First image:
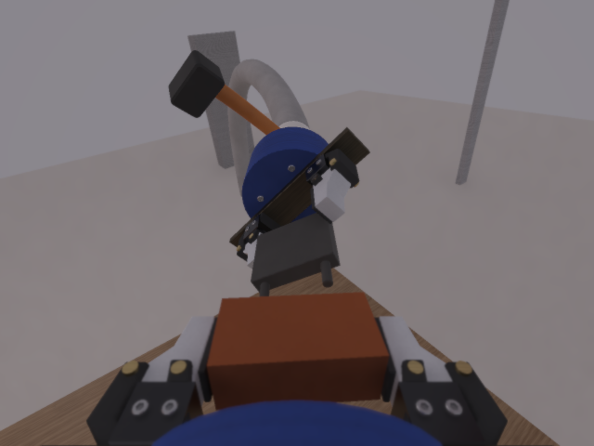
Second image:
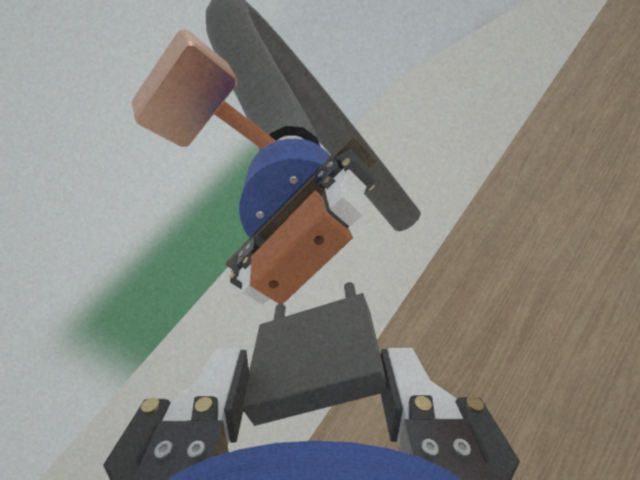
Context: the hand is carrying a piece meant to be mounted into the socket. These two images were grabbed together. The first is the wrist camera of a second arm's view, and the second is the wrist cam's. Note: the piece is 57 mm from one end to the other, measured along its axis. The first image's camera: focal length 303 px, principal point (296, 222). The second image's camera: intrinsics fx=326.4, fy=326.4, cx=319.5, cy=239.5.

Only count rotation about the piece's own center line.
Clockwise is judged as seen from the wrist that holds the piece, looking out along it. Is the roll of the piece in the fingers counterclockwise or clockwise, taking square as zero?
Counterclockwise
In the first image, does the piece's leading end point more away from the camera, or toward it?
Toward
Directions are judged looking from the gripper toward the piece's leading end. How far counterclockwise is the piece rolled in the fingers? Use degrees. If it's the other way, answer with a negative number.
20.8
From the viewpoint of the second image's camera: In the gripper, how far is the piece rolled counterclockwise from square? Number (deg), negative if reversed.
20.8
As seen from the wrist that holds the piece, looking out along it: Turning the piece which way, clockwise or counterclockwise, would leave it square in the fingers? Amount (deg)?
Clockwise, 20.8°
